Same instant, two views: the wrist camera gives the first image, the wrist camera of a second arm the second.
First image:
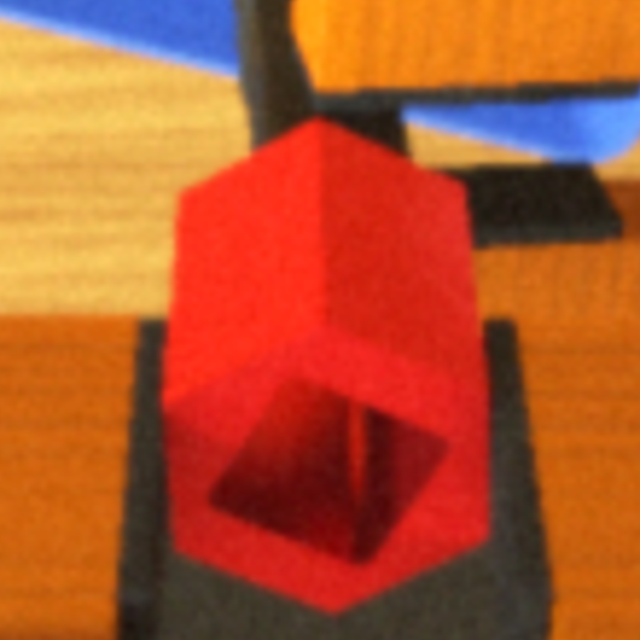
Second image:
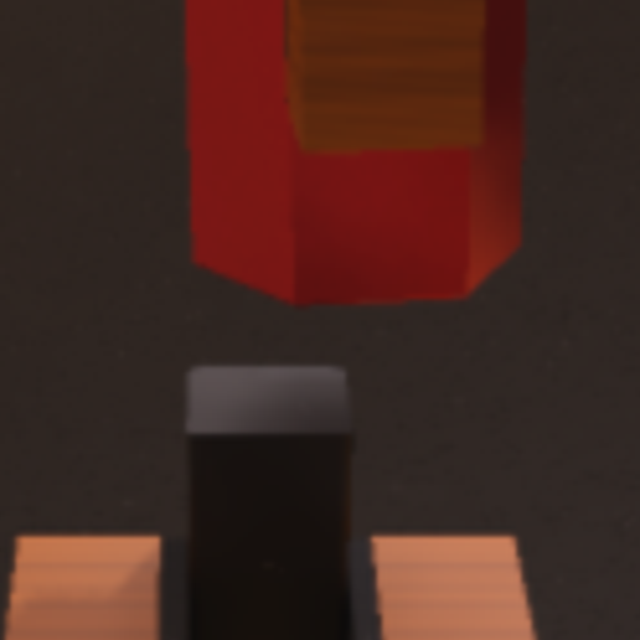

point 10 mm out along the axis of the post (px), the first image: [350, 321]

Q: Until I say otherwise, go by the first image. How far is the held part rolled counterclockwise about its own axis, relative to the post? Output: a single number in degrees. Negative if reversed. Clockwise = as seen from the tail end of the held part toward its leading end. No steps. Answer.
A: -25
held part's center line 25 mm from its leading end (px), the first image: [328, 454]
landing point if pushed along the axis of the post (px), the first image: [314, 184]
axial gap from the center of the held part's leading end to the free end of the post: 11.0 mm
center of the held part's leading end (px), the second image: [357, 256]
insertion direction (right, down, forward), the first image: [-0.08, -0.49, 0.87]

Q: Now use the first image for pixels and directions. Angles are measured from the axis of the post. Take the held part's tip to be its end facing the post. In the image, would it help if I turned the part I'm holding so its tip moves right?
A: No

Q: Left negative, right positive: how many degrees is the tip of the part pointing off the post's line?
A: 3°
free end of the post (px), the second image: [268, 400]

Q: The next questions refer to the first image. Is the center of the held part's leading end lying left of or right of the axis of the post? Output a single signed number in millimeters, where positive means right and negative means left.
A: -1.5

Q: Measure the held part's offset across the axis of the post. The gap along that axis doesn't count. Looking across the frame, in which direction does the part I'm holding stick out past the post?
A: To the left.
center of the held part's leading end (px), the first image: [322, 255]
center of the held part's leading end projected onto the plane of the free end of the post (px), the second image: [353, 386]
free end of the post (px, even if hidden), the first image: [341, 254]
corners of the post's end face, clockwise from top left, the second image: [188, 367], [344, 367], [353, 434], [186, 434]
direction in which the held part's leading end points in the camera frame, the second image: [0.03, 0.93, 0.36]

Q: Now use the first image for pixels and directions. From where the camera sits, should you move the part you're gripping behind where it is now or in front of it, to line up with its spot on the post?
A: Behind
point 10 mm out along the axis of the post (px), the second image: [269, 281]
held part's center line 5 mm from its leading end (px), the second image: [357, 194]

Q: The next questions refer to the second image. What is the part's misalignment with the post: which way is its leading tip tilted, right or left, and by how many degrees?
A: Right, 2 degrees

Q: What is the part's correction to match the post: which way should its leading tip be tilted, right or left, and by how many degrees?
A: Left, 2 degrees
